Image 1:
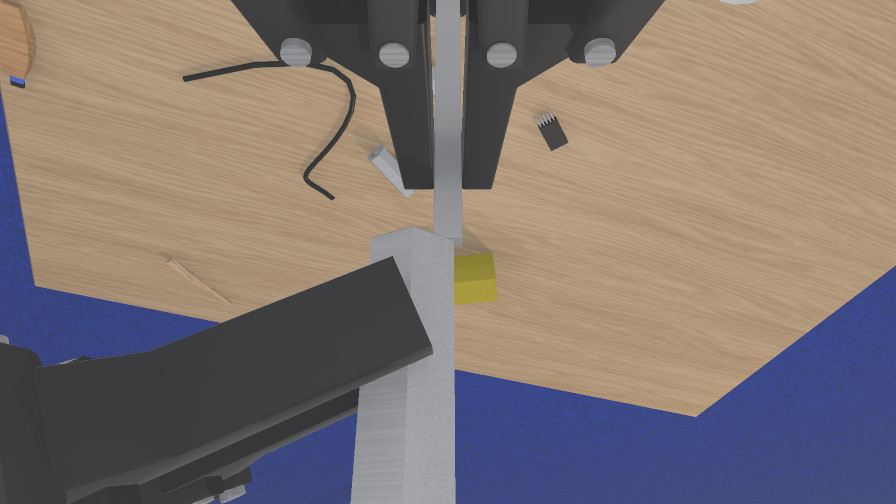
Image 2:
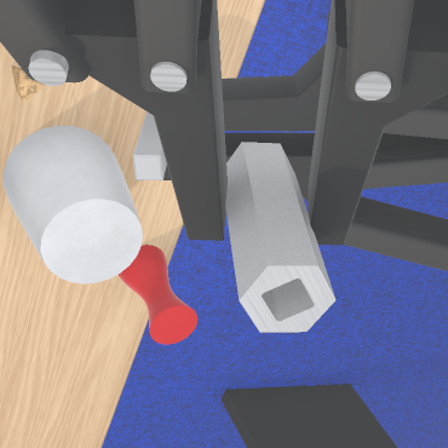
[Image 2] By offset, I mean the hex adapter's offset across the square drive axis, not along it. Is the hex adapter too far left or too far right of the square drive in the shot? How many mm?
Right, 23.3 mm
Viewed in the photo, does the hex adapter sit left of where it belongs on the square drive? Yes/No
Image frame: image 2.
No
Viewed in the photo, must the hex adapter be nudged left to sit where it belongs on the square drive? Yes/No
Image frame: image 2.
Yes
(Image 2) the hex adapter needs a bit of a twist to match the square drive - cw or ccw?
cw
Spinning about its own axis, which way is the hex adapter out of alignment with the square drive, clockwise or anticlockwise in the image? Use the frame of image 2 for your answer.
It's out anticlockwise.
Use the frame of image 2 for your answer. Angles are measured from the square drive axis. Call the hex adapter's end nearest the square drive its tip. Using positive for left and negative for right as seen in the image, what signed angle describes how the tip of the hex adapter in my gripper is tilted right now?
7°
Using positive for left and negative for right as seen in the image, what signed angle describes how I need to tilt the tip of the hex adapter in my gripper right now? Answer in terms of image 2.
-7°
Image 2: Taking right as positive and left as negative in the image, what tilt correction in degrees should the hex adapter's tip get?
7°
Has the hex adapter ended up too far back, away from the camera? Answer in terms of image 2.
No
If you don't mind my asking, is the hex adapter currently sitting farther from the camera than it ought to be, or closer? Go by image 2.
closer
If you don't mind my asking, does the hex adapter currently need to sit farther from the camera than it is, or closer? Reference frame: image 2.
farther
